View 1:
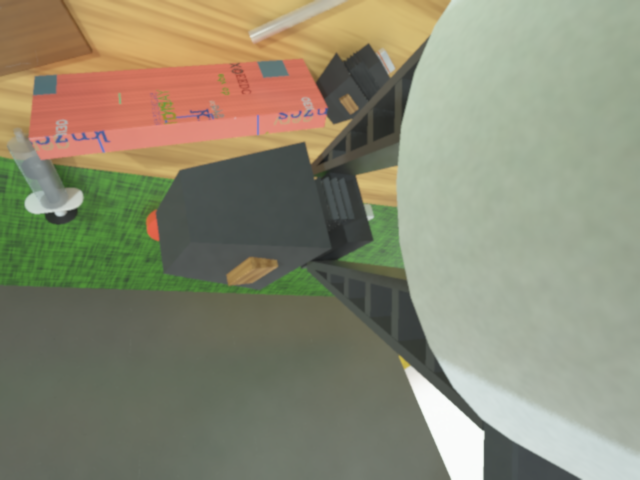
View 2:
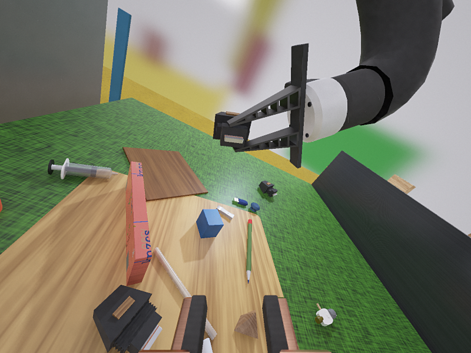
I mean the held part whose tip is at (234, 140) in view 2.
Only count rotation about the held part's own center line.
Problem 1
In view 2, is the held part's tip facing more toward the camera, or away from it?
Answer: Toward
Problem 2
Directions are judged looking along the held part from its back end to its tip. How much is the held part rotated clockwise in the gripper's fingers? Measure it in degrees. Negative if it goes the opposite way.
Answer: -21
